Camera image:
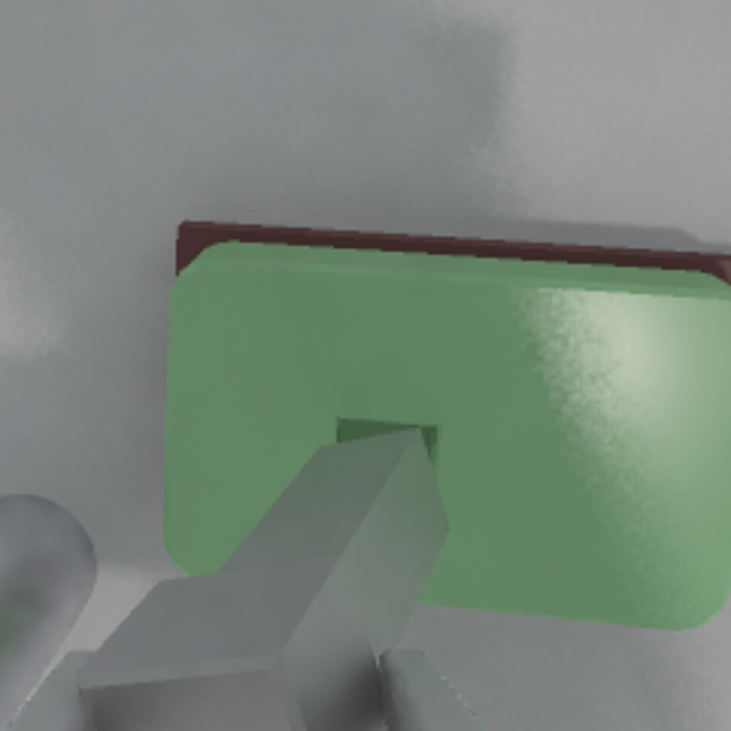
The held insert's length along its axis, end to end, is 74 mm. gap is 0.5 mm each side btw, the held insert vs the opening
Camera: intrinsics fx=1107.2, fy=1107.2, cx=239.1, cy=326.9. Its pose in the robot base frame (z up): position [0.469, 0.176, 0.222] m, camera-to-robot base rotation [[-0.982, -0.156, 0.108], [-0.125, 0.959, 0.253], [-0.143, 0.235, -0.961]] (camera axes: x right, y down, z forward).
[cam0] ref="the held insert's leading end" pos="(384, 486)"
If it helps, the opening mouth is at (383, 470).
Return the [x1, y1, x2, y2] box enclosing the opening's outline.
[331, 419, 437, 520]
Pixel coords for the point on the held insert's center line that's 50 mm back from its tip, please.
(283, 650)
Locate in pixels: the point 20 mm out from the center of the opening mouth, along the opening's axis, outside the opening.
(381, 513)
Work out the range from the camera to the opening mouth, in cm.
20.9 cm
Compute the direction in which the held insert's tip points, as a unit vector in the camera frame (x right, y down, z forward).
[0.36, -0.26, 0.90]
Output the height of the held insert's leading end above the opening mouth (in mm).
27.4 mm
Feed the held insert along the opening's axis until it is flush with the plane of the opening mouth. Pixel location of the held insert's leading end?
(386, 430)
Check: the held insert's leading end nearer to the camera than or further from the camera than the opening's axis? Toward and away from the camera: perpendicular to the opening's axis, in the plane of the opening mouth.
nearer
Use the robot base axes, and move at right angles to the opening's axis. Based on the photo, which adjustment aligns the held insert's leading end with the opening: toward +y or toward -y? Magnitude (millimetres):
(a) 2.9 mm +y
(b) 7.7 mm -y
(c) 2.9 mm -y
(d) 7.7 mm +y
d
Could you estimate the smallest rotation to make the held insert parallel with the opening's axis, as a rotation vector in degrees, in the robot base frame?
[4, -12, 0]
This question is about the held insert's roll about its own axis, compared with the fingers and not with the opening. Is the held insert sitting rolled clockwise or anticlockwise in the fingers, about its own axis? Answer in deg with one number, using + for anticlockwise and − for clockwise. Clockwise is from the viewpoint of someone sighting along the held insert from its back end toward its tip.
18.7
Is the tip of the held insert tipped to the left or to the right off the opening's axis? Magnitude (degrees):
right, 12.7 degrees
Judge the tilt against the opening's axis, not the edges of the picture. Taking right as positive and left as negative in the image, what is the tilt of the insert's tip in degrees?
12.7°
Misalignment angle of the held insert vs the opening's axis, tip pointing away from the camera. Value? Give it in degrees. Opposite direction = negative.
-2.7
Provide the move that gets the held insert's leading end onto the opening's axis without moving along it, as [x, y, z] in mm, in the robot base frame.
[-0.7, 7.7, 0.0]
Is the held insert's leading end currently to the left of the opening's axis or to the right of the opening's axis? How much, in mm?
right, 0.2 mm
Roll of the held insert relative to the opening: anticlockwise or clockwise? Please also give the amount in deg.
anticlockwise, 20.8 degrees
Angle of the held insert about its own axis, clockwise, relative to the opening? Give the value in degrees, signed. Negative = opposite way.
-20.8
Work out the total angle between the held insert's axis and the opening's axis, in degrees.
13.0 degrees
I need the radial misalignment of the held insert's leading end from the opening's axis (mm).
7.7 mm
